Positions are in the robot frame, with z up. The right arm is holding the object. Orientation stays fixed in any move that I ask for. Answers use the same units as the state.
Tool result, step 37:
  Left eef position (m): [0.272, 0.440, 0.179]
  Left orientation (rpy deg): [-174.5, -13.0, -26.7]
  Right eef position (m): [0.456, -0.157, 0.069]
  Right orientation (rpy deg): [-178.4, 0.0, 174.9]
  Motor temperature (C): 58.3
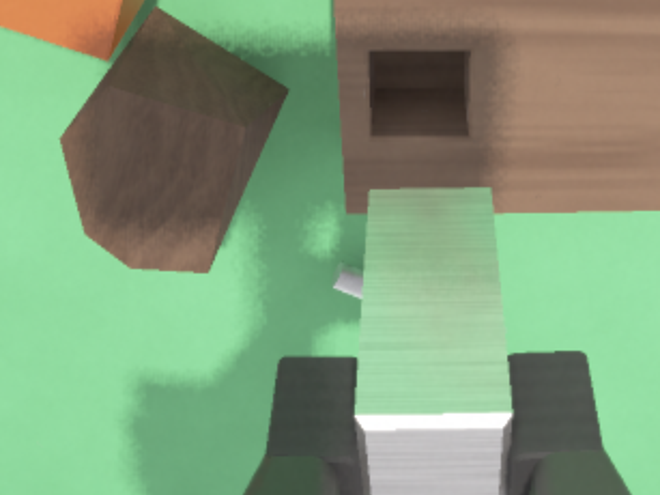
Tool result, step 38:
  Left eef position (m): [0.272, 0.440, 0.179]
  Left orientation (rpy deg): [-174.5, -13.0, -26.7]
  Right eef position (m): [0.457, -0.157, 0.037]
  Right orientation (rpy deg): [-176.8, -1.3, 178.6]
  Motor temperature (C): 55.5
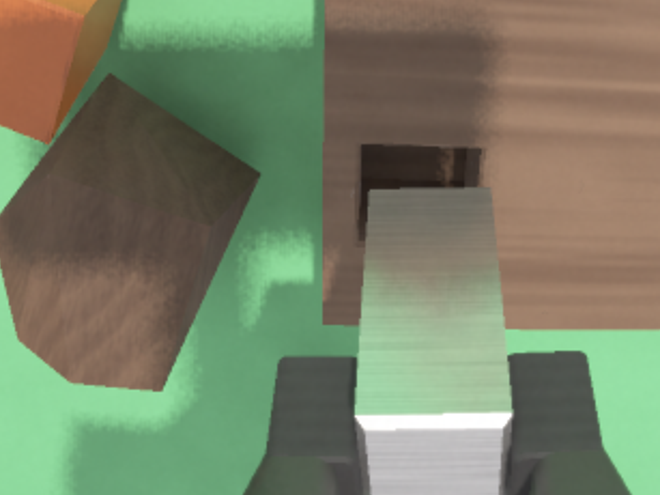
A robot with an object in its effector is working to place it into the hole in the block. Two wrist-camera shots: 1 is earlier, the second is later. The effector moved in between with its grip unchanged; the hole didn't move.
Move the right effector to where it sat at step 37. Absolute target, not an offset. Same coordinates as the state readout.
[0.456, -0.157, 0.069]
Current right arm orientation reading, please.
[-176.8, -1.3, 178.6]
